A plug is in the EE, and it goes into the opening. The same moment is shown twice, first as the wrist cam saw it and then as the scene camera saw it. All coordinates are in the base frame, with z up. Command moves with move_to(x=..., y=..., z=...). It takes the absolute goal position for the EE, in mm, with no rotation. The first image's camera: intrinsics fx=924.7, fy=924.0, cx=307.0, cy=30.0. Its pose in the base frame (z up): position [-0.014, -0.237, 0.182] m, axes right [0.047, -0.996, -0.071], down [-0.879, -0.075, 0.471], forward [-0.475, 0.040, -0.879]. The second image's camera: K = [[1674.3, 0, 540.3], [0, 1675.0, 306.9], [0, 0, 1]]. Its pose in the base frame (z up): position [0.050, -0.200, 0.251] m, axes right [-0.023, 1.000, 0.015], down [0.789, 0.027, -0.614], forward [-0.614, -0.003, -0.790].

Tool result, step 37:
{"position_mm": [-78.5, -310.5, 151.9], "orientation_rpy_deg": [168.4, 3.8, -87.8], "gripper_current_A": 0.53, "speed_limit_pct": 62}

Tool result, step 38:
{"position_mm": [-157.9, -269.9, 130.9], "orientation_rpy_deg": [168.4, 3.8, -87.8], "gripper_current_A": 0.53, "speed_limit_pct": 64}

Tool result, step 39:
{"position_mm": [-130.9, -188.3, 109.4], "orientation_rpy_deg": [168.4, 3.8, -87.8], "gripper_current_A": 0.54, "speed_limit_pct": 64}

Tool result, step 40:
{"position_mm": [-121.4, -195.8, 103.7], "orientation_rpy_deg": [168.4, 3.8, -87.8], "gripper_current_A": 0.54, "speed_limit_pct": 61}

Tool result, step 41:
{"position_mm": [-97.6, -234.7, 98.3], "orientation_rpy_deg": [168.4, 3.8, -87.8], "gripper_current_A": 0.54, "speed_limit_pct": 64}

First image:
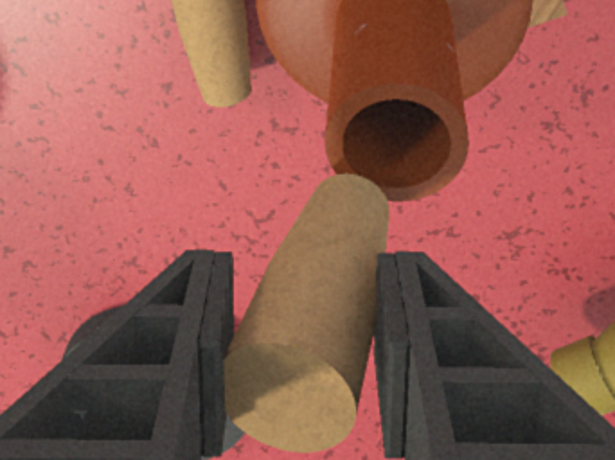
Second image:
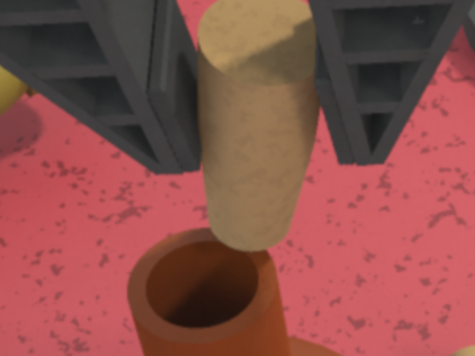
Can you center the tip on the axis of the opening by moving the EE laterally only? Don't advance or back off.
move_to(x=-88.9, y=-240.3, z=98.3)
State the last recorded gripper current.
0.54 A
